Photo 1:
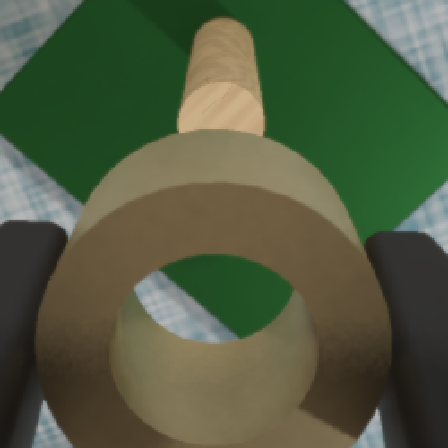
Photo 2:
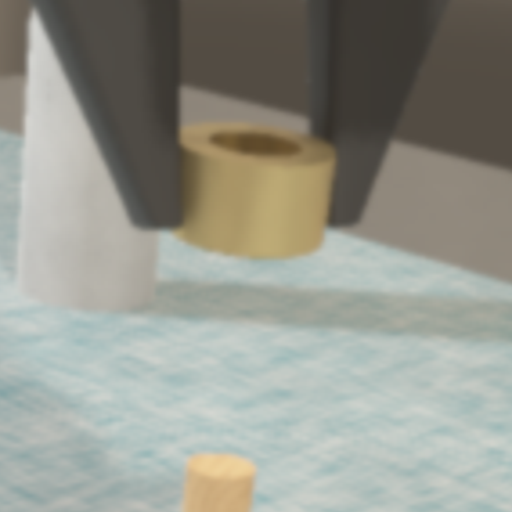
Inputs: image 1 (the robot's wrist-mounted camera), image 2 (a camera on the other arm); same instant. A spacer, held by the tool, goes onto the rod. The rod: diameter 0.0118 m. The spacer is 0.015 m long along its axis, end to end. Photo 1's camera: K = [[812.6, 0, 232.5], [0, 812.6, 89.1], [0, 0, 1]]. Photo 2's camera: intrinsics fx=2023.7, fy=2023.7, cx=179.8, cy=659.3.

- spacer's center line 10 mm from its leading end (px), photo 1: x=214, y=320
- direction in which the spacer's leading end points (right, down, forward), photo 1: [-0.02, -0.20, 0.98]
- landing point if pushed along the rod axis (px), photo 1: x=219, y=131
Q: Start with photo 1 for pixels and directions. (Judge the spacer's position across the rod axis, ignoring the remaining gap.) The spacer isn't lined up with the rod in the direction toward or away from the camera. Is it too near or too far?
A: Too far
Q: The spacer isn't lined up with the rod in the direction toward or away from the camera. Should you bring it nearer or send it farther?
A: Nearer
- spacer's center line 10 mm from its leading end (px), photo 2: x=252, y=173
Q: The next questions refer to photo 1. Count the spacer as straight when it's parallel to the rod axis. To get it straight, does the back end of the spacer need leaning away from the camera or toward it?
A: Away from the camera
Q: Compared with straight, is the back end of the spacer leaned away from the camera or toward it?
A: Toward the camera
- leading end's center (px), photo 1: x=214, y=266
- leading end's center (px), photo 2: x=244, y=234
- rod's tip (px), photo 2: x=221, y=465
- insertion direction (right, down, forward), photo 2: [-0.09, 0.90, 0.43]
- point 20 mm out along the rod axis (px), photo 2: x=233, y=351
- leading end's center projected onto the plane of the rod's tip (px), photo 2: x=220, y=463
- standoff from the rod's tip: 39 mm
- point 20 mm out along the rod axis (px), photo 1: x=220, y=177
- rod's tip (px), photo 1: x=221, y=124
